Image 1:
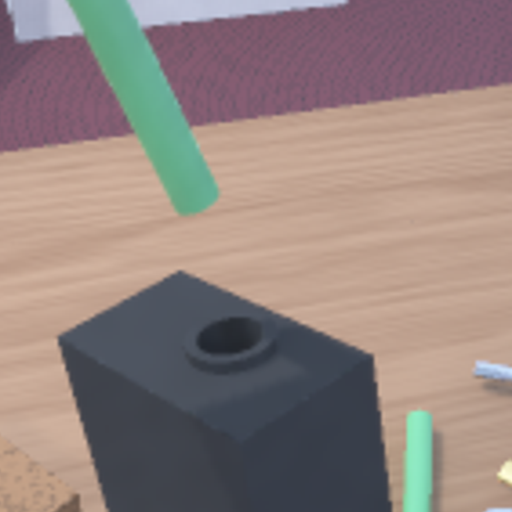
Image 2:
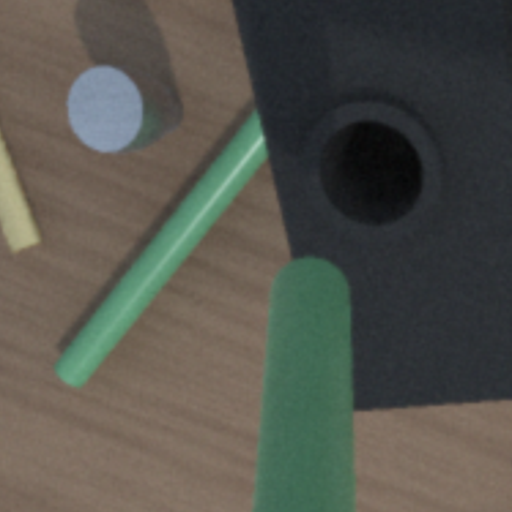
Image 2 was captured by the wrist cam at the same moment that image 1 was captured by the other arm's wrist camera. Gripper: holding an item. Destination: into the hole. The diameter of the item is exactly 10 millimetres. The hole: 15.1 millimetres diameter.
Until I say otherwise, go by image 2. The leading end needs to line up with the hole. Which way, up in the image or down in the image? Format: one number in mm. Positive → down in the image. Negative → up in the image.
-6.0
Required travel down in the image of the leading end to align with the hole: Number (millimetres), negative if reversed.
-6.0
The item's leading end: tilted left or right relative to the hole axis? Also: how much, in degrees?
Left, 14.2°
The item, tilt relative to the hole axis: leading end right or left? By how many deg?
Left, 14.2°
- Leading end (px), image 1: [197, 200]
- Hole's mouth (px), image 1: [230, 335]
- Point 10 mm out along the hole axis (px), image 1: [222, 295]
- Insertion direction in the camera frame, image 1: [0.16, 0.84, 0.51]
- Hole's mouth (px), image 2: [371, 174]
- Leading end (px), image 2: [309, 294]
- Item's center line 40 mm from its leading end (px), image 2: [306, 452]
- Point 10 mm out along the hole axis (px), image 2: [354, 197]
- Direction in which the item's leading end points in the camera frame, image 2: [-0.04, -0.57, 0.82]
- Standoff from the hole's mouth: 29.8 mm
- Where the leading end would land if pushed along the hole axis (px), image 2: [363, 214]
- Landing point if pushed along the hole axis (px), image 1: [221, 323]
